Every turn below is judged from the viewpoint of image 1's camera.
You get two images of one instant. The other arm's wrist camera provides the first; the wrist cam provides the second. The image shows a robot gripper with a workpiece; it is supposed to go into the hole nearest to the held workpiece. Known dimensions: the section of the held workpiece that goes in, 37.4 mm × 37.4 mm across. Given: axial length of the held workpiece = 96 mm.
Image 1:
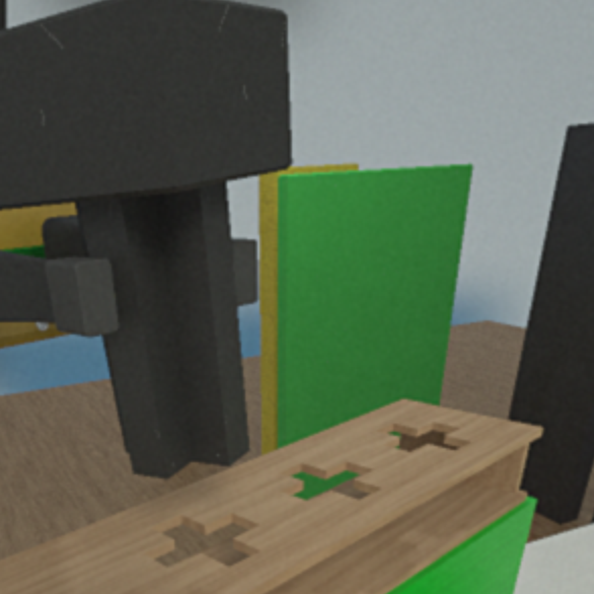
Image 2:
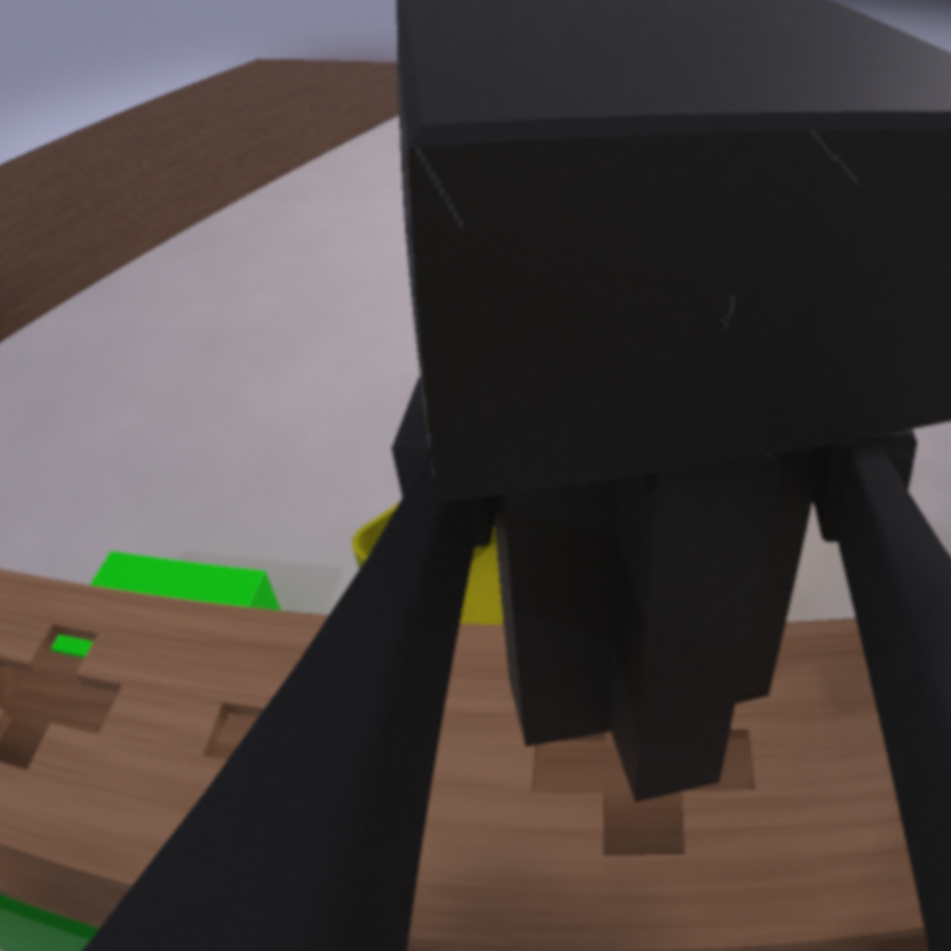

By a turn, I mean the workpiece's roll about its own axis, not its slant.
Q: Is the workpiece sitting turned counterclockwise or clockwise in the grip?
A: Counterclockwise
